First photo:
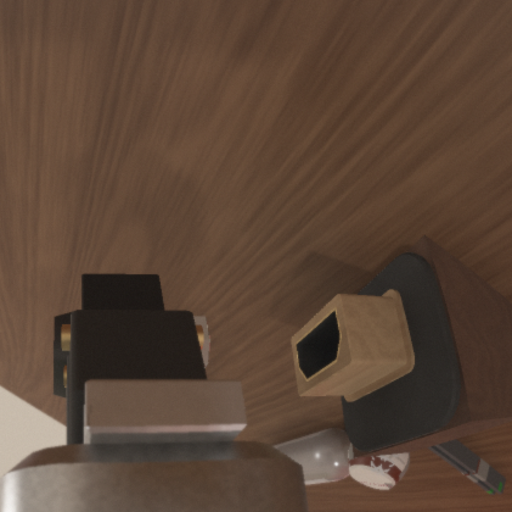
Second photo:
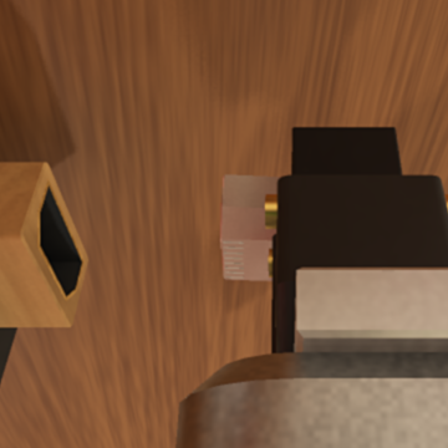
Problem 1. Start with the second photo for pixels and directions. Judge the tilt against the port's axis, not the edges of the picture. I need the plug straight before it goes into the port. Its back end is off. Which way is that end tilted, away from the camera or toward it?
Away from the camera.

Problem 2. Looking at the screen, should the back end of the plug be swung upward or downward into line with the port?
upward

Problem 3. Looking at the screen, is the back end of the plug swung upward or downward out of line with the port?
downward

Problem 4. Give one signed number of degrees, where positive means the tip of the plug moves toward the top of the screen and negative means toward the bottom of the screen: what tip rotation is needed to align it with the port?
-2

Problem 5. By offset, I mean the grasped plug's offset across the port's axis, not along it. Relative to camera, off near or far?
Near

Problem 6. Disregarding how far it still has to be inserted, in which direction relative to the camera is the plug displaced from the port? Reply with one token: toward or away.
toward

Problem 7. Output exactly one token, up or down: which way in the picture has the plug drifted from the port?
up
